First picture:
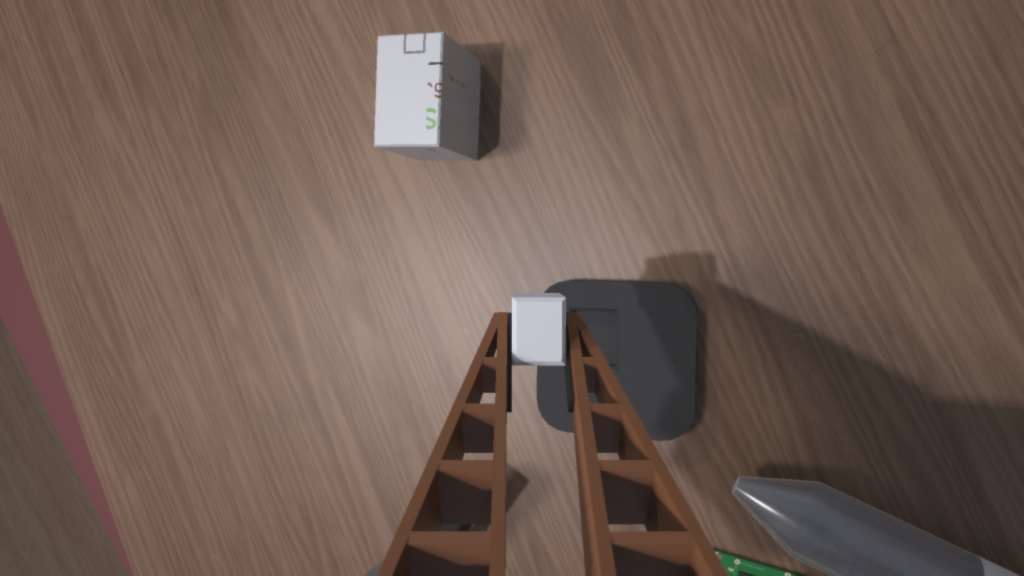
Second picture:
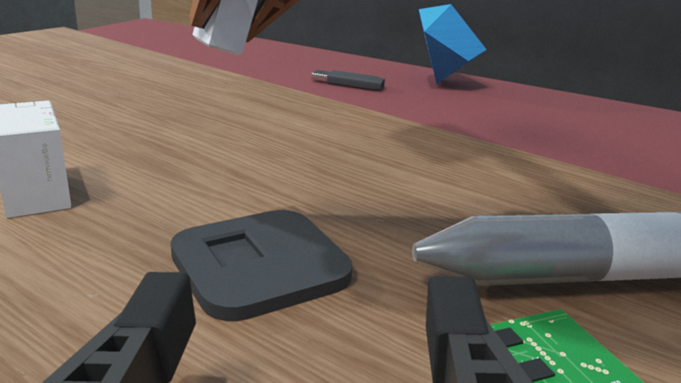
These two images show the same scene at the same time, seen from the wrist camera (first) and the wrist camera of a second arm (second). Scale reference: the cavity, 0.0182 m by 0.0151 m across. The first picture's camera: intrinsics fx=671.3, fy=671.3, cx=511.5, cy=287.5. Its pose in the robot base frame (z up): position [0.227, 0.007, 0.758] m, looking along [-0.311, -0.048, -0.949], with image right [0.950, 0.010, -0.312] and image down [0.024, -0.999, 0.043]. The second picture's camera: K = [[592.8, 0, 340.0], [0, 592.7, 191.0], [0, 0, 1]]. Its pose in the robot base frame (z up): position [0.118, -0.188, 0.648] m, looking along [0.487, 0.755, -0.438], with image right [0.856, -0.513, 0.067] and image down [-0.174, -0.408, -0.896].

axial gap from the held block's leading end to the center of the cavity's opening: 67.3 mm
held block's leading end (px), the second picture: (216, 46)
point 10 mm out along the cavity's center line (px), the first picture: (587, 341)
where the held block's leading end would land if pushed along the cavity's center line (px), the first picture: (591, 304)
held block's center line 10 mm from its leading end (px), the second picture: (225, 15)
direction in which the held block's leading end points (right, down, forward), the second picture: [-0.33, 0.91, 0.26]
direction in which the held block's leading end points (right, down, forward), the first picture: [0.00, -0.04, 1.00]

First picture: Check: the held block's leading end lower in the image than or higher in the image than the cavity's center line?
higher

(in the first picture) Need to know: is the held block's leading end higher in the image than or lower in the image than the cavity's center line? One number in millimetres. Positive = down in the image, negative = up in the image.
-11.4
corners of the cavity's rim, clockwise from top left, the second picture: (205, 239), (244, 230), (265, 254), (223, 264)
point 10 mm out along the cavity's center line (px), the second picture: (234, 221)

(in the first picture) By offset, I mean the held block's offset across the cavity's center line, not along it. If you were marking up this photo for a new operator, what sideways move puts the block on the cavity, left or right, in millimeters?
Right, 0.6 mm

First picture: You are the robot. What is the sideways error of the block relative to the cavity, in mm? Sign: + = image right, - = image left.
-0.6 mm
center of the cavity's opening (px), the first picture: (593, 338)
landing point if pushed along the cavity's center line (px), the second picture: (220, 232)
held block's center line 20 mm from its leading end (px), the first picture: (539, 331)
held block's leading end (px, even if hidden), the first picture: (535, 322)
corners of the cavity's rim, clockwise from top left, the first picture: (571, 310), (616, 312), (615, 366), (571, 363)
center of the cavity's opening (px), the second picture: (234, 246)
